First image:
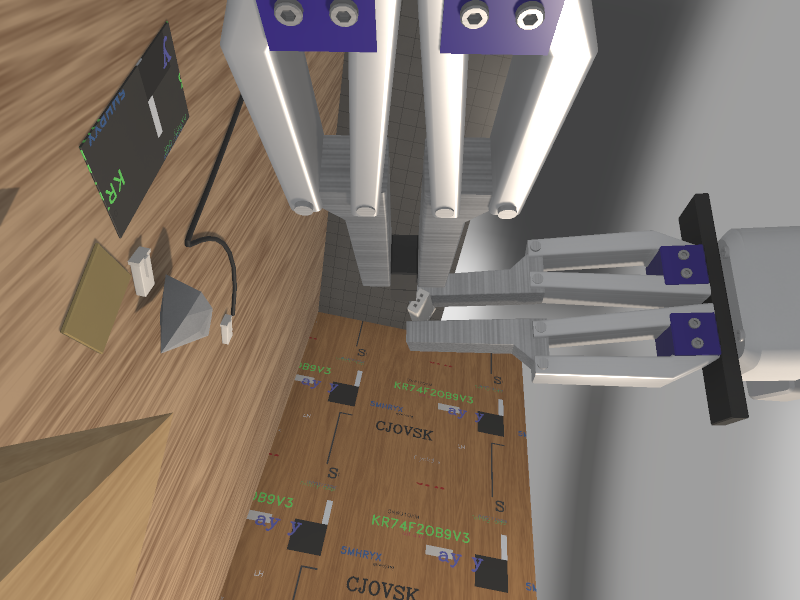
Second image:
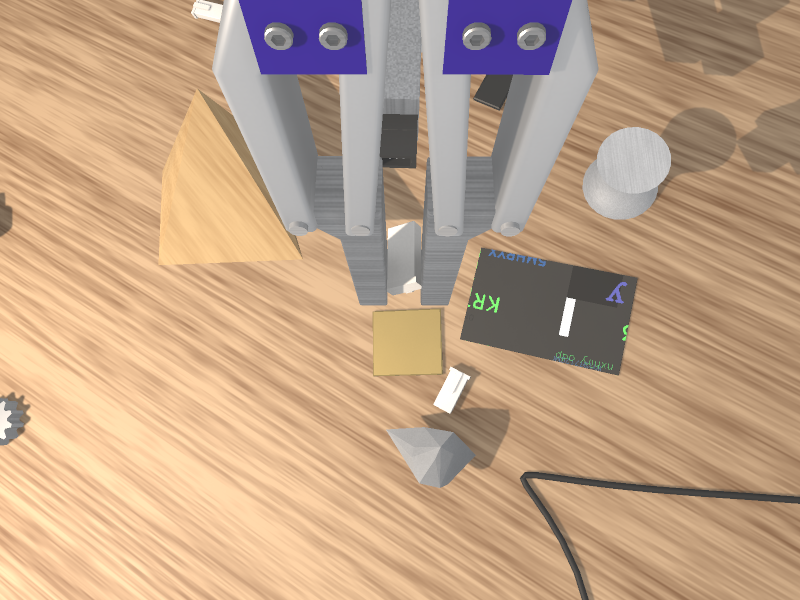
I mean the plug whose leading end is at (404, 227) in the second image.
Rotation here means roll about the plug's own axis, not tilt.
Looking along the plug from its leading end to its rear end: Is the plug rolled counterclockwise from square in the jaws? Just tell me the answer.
No

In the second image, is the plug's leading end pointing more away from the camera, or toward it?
Away
